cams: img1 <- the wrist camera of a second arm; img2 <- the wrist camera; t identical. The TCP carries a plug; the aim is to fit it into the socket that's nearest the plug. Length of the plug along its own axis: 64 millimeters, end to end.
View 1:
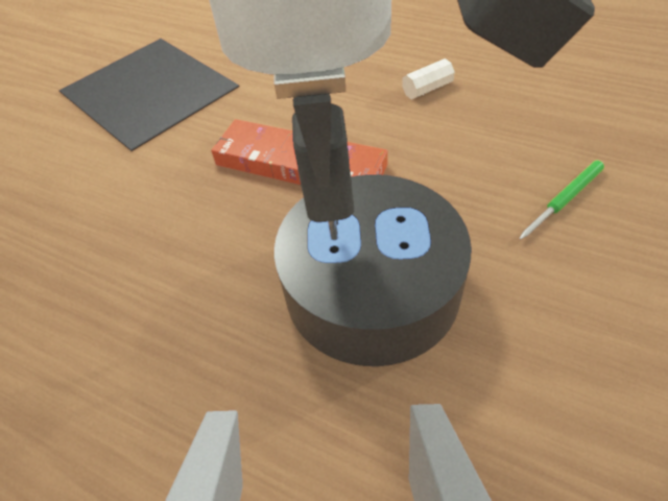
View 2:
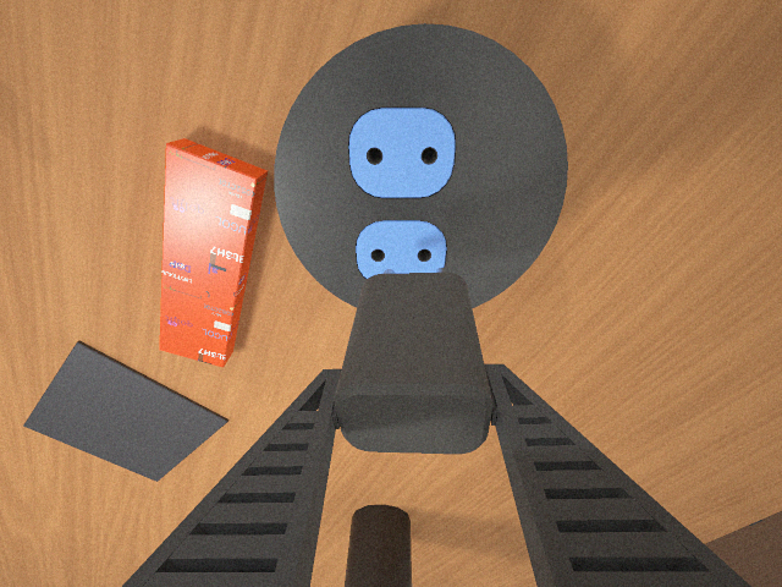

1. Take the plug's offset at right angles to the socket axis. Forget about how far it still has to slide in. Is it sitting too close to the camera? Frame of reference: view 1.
Yes
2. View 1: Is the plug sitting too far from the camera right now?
No
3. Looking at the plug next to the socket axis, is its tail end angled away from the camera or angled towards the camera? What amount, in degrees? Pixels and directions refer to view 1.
2.9 degrees away
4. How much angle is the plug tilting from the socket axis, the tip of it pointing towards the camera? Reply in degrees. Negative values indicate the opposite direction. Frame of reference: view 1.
2.9
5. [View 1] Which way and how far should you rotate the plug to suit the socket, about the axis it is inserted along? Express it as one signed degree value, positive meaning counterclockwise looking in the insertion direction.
-3.2°
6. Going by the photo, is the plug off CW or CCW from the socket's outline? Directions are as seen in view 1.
It's off 3.2° CCW.
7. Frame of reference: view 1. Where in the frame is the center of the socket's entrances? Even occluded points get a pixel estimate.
[333, 236]
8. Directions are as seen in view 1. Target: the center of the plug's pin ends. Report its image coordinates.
[333, 224]
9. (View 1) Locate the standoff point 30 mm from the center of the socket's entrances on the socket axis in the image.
[329, 199]
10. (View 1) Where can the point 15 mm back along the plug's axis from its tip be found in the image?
[330, 204]
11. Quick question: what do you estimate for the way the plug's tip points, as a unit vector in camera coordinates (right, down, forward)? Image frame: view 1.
[0.10, 0.64, 0.76]
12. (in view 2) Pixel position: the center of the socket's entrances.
[401, 255]
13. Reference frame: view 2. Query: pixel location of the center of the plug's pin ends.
[415, 272]
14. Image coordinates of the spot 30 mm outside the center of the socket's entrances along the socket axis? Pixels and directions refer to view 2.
[401, 295]
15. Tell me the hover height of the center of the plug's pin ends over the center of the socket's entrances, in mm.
16
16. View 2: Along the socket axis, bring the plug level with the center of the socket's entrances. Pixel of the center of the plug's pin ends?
[413, 254]
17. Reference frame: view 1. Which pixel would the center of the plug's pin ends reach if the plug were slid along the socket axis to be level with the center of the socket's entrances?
[335, 243]
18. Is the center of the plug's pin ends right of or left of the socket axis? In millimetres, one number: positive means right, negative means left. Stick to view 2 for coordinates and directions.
5
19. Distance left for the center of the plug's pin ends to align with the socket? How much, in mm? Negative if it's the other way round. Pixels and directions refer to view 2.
5
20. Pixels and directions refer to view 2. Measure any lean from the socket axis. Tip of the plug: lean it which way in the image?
Left
